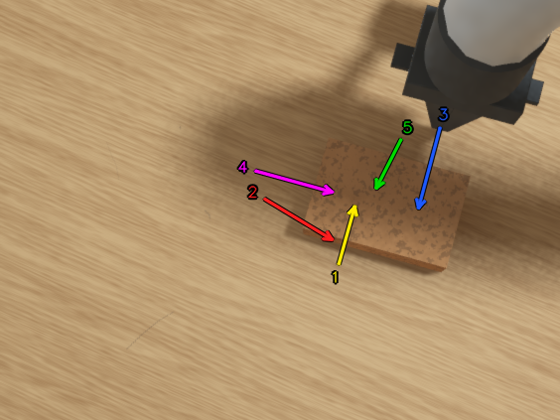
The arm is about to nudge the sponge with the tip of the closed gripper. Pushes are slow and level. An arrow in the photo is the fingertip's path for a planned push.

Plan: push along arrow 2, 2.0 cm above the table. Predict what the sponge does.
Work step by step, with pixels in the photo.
The push goes from (264, 199) to (332, 239).
In the photo, it goes mostly right.
The center of mass is at (385, 205).
The push's line passes below the center of mass.
Pushing right, below the center of mass, turns it counterclockwise.
Answer: It slides, and turns counterclockwise by about 20° (seen from above).
